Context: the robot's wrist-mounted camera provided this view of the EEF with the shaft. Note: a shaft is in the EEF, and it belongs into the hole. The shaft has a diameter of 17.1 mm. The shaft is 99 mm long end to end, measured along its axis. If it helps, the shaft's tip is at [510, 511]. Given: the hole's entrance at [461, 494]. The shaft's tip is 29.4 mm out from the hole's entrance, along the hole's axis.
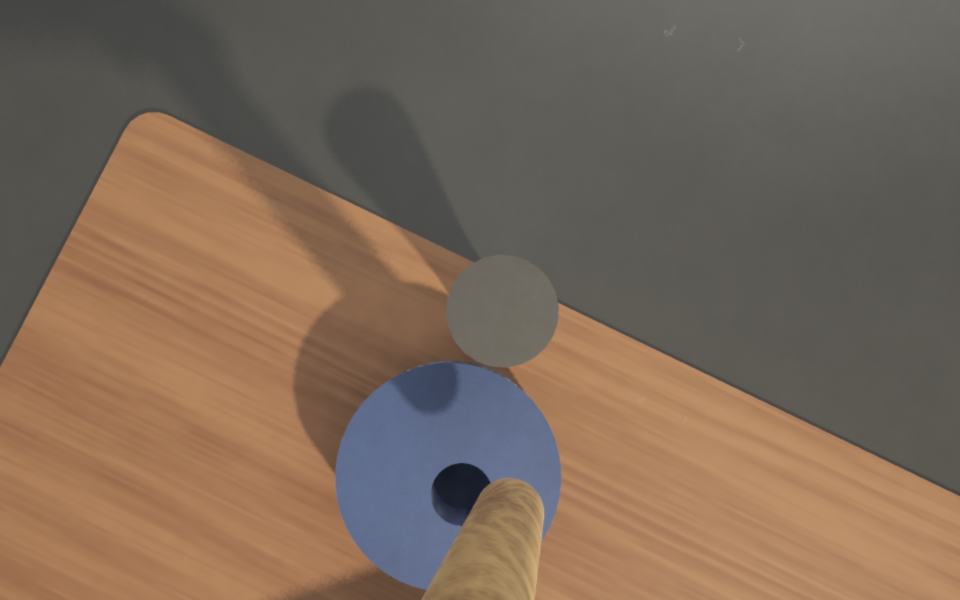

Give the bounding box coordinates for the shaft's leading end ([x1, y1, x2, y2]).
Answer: [484, 484, 536, 537]
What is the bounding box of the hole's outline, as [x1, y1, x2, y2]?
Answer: [430, 463, 492, 525]
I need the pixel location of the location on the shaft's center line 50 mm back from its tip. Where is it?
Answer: [489, 574]
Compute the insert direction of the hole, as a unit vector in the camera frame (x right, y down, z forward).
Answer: [-0.02, 0.06, 1.00]
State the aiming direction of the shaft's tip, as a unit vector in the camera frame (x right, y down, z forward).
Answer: [0.12, 0.06, 0.99]
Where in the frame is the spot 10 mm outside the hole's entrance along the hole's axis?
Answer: [461, 502]
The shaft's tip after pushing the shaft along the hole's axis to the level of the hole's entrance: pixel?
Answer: [504, 487]
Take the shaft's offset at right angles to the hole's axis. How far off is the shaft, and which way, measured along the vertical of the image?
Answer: 2.0 mm toward the top
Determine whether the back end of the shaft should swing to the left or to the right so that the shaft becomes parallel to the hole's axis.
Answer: Right
